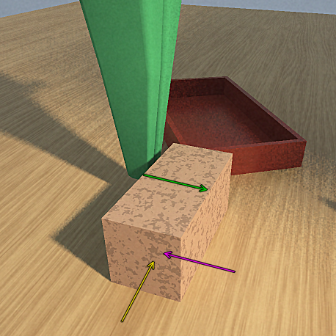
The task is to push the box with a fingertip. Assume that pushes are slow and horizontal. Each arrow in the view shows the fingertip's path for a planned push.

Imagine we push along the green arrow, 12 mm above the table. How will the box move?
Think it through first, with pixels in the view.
The push goes from (143, 174) to (206, 189).
In the view, it goes mostly right.
The center of mass is at (176, 212). Projected to the push's height, it's at (176, 221).
The push's line passes above the center of mass.
Pushing right, above the center of mass, turns it clockwise.
Answer: It slides, and turns clockwise by about 35° (seen from above).
